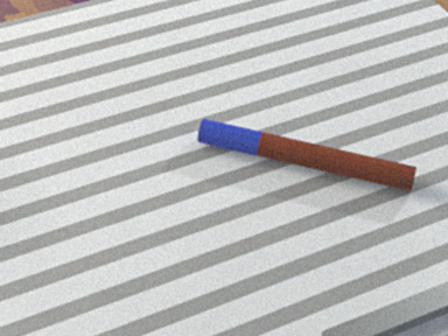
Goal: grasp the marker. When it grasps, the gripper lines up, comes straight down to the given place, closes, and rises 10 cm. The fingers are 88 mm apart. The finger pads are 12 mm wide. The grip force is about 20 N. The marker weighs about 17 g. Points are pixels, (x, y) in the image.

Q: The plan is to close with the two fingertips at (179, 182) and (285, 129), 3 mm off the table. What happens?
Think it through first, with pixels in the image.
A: Way in: clear.
The fingers overlap it by 13 mm from their tips.
Width at the pads: 30 mm
Once gripped, the pads press on it head-on.
Weight: about 17 g
Center of mass: (304, 154), 34 mm horizontally from the middle of where it's gripped
The pads can hold that.
Answer: It's held firmly, and lifts cleanly.
